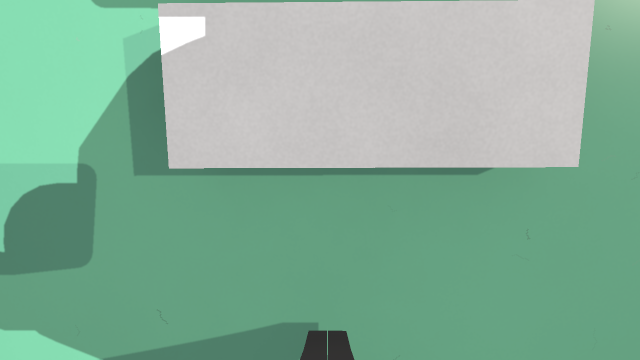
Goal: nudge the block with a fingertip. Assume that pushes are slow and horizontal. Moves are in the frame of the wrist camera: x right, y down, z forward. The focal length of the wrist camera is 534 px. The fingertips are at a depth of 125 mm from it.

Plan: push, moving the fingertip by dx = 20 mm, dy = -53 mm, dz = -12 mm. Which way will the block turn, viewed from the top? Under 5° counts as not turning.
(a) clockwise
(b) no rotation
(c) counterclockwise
c

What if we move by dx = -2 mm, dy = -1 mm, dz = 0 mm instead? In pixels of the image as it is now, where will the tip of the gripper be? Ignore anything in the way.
(320, 338)

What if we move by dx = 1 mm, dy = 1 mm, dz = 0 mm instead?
(329, 343)
